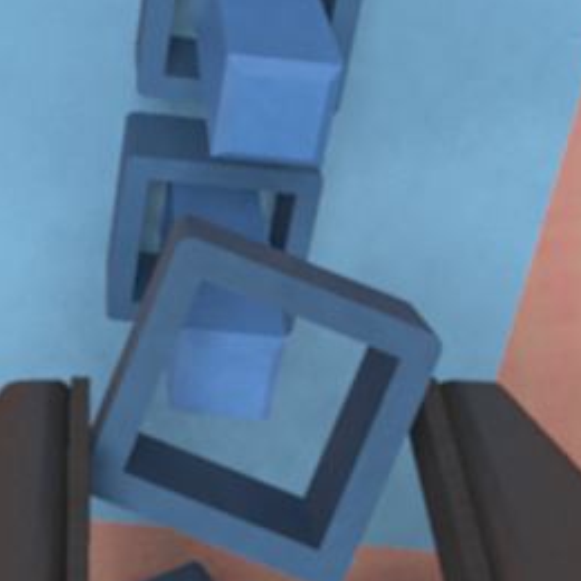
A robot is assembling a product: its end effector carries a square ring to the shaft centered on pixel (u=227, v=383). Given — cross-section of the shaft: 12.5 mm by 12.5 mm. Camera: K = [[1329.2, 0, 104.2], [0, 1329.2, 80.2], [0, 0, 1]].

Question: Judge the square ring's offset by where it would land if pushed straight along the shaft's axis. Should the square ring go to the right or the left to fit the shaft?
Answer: It should go to the left.
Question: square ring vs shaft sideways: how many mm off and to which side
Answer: 2.7 mm, right
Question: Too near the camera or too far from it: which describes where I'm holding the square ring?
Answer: Too near the camera.
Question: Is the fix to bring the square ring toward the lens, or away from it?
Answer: Away from the lens, 12.4 mm.
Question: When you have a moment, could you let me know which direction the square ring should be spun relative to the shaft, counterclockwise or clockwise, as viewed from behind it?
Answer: Counterclockwise
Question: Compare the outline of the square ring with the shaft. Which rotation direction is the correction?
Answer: Counterclockwise
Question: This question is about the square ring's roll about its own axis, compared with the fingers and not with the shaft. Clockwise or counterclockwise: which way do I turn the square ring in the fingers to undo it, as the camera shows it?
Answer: counterclockwise
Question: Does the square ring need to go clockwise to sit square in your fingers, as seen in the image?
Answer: No
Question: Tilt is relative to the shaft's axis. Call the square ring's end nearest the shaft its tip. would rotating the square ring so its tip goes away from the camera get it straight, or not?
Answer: no
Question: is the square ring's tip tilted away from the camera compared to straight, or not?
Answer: yes
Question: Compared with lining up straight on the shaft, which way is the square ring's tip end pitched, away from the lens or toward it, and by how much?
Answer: Away from the lens, 22°
